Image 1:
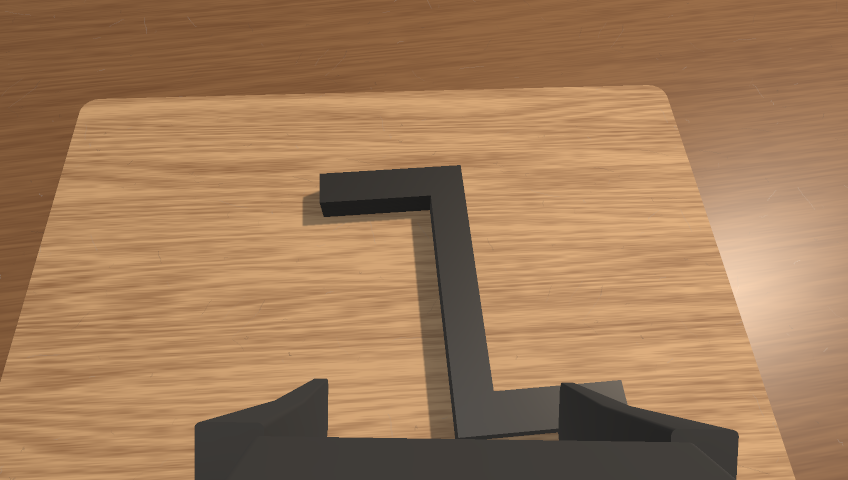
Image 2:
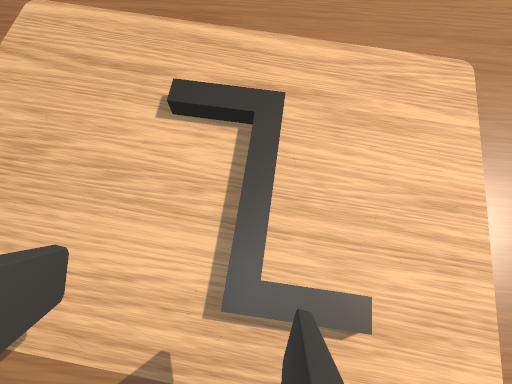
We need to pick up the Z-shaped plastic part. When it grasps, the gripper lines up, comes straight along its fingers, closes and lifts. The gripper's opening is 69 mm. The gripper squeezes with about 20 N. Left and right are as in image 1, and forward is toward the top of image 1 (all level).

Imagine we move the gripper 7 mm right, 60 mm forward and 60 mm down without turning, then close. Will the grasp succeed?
Yes.
